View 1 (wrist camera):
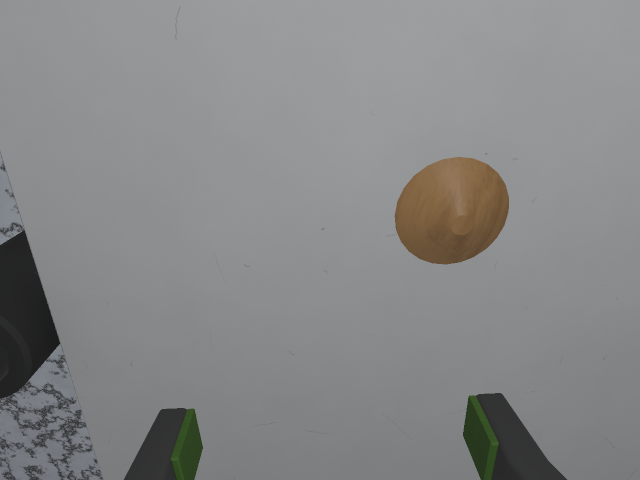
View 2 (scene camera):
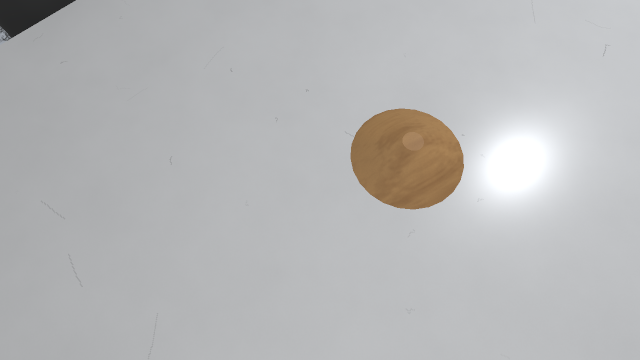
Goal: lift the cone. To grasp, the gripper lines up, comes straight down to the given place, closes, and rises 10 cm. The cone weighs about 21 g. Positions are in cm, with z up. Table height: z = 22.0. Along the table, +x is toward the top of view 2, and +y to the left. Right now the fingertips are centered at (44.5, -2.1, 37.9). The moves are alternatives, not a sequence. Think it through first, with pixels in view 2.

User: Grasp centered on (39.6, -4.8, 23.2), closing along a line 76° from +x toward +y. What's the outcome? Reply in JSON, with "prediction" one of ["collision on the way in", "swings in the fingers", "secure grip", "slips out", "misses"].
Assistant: Open fingertips: (292, 122) and (413, 148)
Their height above the table: 1.2 cm
Way in: a finger hits the cone at (417, 133).
Answer: {"prediction": "collision on the way in"}

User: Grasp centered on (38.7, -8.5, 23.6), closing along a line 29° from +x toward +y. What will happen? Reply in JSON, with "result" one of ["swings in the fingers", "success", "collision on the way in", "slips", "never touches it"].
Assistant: Open fingertips: (378, 98) and (449, 196)
Their height above the table: 1.6 cm
Way in: clear.
The fingers overlap it by 0.4 cm from their tips.
They meet a corner or a slope.
That's too steep for friction to hold.
Answer: {"result": "slips"}
